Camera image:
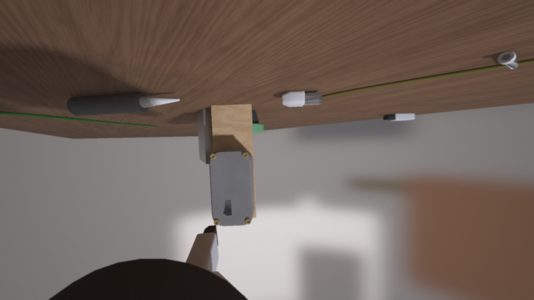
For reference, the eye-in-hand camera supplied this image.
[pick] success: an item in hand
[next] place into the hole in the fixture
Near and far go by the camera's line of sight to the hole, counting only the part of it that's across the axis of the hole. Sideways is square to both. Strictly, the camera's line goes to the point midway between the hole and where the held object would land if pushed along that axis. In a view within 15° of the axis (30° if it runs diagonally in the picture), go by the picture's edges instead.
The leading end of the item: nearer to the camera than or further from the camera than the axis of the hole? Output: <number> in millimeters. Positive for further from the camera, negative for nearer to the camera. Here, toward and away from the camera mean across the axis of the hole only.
-1.5
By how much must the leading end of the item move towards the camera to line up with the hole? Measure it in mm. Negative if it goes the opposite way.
-1.5
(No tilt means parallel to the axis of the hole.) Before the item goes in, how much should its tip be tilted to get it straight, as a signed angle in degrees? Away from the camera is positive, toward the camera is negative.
+6°
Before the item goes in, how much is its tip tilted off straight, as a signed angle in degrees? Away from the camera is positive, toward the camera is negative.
-6°
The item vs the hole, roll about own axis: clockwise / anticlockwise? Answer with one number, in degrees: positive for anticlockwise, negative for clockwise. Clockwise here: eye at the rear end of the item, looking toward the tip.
1
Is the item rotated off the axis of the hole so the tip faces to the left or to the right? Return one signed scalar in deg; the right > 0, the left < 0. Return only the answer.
-9
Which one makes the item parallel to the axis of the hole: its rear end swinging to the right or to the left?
left
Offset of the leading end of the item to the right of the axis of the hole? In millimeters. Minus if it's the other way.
0.4
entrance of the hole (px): (227, 207)
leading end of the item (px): (211, 235)
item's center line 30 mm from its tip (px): (202, 266)
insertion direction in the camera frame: [0.00, -0.05, 1.00]
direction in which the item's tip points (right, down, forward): [-0.08, -0.22, 0.97]
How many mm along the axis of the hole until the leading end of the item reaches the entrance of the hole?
Unclear at this size: roughly 59 to 82 mm. A closer look would help.
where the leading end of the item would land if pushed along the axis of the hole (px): (228, 206)
